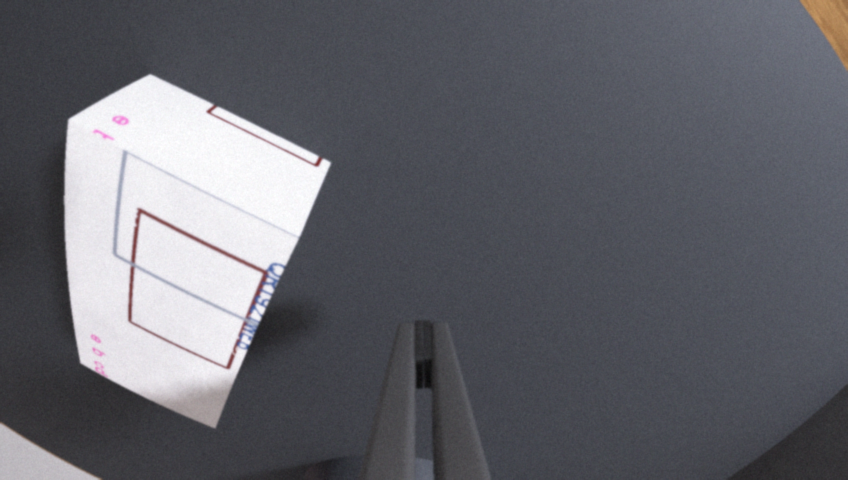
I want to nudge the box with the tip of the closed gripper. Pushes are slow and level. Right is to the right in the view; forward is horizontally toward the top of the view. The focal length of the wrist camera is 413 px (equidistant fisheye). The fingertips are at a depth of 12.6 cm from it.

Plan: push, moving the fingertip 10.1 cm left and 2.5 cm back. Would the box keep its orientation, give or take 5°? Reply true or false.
false
